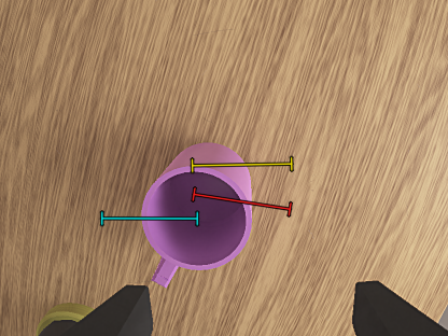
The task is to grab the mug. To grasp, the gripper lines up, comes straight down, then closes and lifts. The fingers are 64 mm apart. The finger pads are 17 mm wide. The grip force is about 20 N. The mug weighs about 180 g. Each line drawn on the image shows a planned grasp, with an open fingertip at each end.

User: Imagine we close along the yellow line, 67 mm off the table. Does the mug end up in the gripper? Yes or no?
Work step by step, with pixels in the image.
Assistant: Open fingertips: (192, 165) and (291, 163)
Way in: a finger hits the mug at (185, 172).
Answer: No
